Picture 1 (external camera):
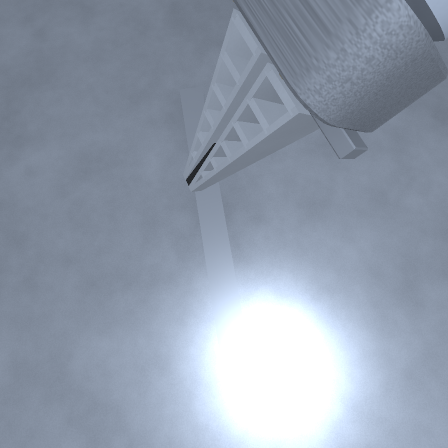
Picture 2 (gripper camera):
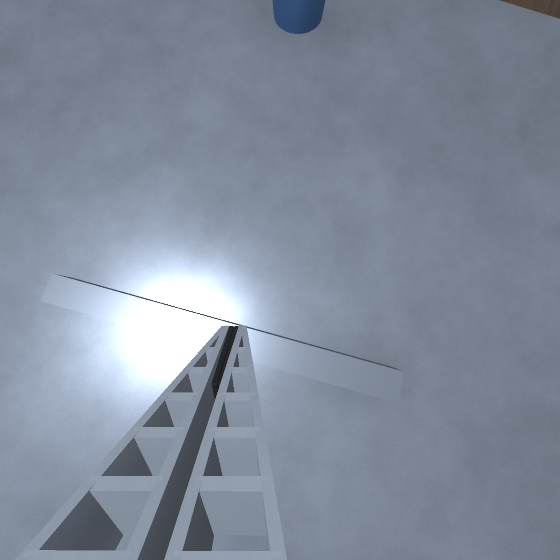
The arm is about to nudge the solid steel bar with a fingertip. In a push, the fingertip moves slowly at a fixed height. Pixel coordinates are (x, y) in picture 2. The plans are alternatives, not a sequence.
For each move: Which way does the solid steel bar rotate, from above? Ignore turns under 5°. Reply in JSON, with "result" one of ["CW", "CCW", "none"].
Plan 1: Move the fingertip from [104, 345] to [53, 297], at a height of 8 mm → {"result": "none"}
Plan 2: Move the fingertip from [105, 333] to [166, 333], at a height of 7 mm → {"result": "none"}
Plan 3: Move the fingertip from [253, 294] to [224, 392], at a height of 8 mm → {"result": "CW"}
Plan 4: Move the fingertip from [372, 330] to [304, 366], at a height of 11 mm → {"result": "CW"}
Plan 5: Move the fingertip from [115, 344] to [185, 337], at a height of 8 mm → {"result": "none"}
